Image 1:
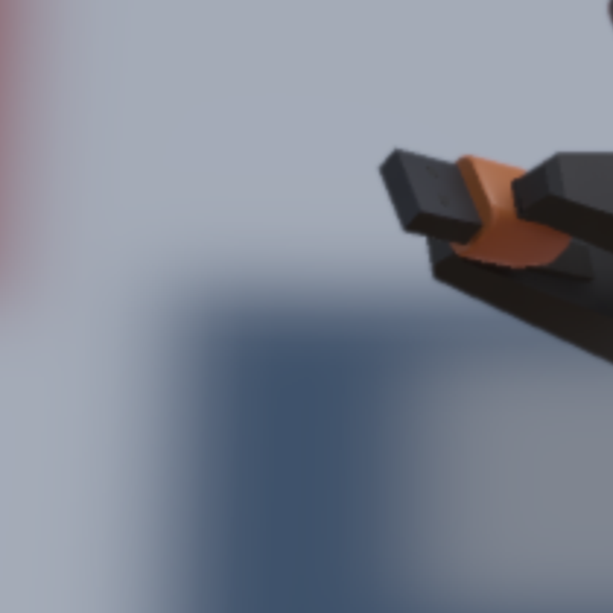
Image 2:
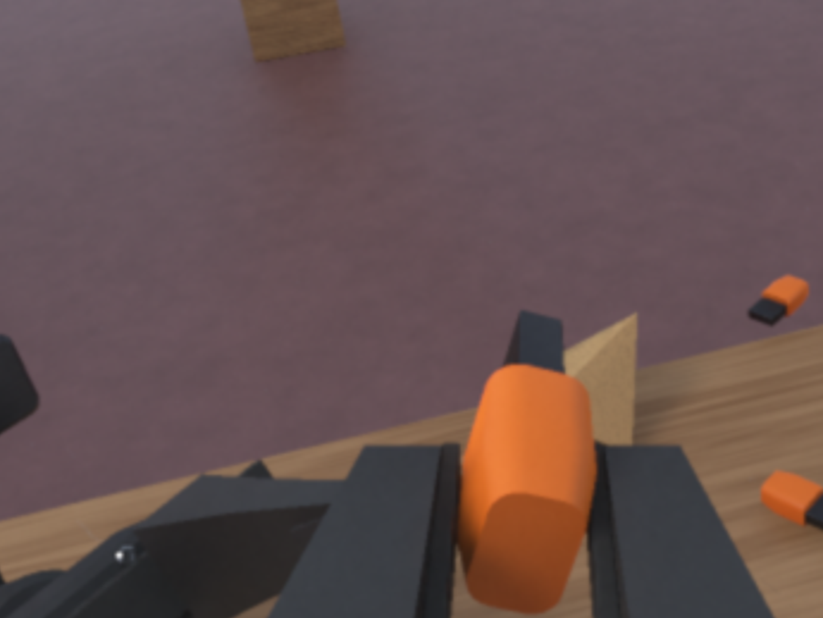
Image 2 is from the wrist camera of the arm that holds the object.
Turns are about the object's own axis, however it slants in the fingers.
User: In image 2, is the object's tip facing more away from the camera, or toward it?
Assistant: away
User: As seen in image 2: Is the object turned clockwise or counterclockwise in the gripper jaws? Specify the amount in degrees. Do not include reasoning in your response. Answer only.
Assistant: clockwise, 15°
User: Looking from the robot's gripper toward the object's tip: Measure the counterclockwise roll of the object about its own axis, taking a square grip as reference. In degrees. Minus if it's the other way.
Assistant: -15
